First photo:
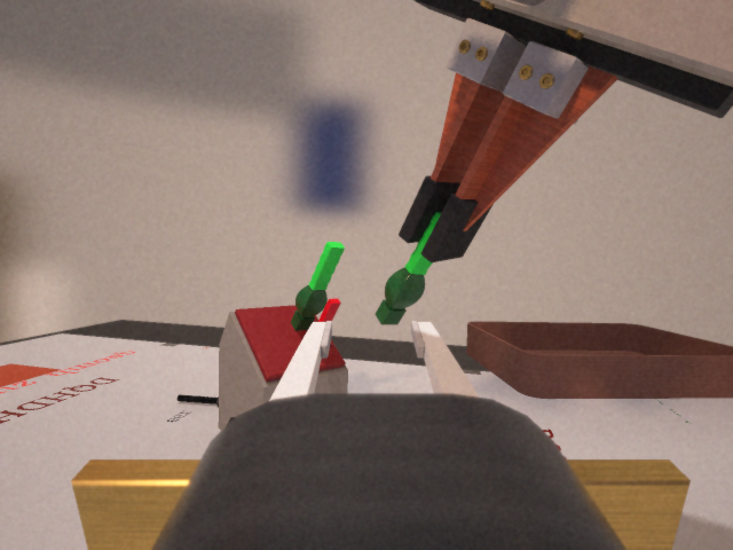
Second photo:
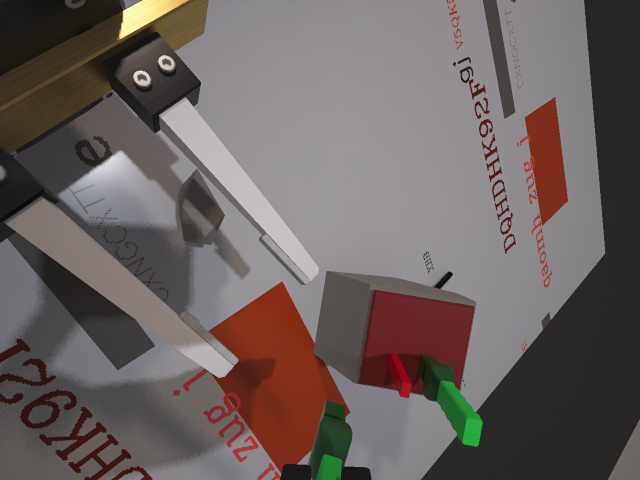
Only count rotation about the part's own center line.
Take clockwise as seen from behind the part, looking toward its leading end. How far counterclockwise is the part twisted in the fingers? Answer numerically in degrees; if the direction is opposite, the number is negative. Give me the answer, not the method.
-15
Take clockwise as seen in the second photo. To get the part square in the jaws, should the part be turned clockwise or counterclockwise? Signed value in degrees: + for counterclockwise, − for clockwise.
15
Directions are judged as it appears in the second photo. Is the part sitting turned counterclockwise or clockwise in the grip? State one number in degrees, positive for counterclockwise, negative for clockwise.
-15
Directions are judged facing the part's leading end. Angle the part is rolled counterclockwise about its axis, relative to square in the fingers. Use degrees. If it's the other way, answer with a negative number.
15
